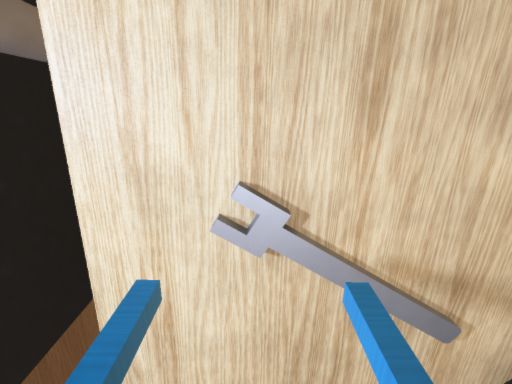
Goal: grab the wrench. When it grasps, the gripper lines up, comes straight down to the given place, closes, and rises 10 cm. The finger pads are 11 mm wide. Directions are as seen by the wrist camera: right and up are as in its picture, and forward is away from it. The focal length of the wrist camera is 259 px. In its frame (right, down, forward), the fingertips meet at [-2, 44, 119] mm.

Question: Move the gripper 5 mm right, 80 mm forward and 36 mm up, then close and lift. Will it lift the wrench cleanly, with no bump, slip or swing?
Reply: No

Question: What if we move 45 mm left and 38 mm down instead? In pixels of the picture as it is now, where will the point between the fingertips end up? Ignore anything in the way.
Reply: [154, 370]

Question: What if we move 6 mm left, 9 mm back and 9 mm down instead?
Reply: [237, 317]
